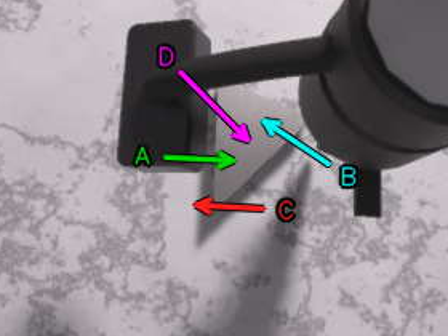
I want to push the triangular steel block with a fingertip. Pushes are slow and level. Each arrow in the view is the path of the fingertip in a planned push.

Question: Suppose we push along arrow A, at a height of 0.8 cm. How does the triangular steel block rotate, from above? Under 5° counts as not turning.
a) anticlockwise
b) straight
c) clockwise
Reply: a

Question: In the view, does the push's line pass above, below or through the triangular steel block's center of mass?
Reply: Below it

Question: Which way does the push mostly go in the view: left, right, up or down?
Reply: right
